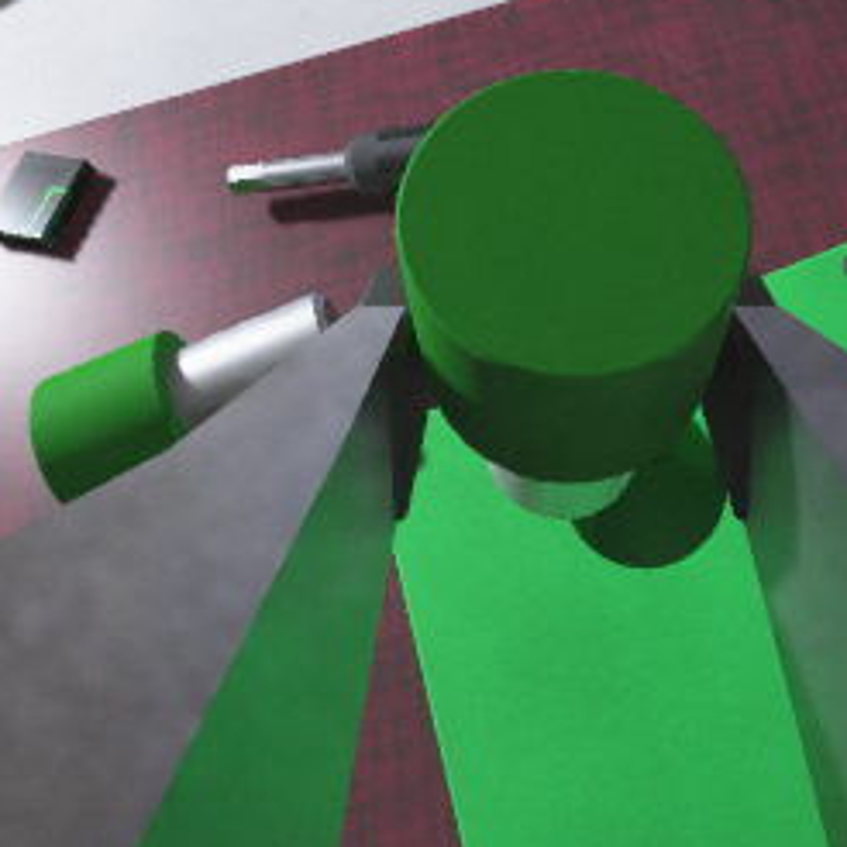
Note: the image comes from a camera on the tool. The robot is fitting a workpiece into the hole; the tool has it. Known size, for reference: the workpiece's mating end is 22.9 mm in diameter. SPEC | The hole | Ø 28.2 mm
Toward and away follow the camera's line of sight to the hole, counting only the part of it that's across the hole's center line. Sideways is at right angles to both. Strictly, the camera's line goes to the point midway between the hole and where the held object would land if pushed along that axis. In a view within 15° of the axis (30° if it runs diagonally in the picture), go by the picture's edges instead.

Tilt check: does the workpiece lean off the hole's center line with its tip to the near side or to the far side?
far side
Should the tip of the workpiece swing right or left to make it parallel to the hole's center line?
right
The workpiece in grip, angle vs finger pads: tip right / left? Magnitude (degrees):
0 degrees
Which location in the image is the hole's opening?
(643, 480)
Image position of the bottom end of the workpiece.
(561, 443)
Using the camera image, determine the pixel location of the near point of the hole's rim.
(681, 560)
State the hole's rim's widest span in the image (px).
169 px
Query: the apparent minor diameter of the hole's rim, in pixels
165 px
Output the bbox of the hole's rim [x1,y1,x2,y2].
[562, 400, 727, 568]
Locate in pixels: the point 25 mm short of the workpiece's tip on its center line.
(564, 381)
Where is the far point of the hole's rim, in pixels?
(609, 408)
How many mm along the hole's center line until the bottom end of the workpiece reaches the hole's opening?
27.1 mm
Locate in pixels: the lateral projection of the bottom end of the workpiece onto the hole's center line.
(622, 426)
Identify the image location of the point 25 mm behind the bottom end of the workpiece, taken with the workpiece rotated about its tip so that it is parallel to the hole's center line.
(527, 381)
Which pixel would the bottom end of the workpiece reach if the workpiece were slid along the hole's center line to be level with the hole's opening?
(589, 496)
